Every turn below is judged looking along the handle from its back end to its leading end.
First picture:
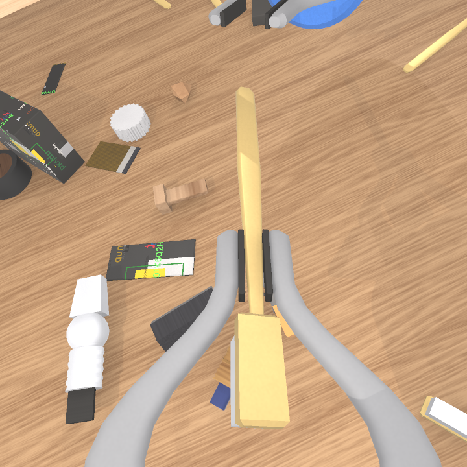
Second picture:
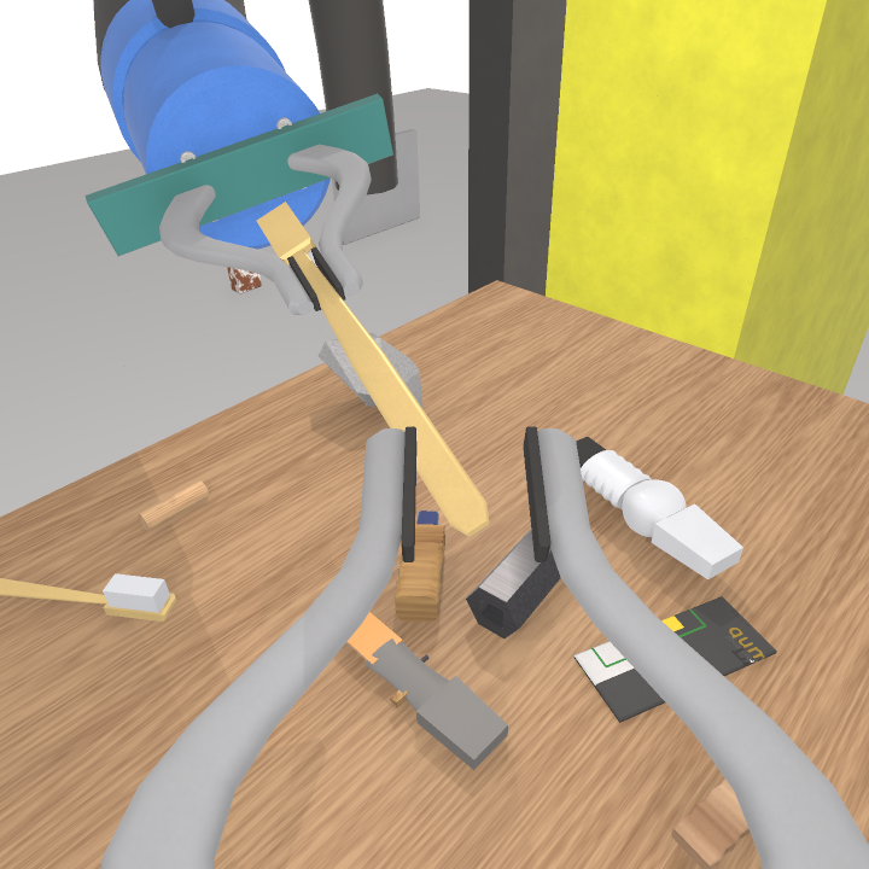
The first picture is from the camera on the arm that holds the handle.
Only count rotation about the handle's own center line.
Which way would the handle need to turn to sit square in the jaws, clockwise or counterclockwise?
counterclockwise
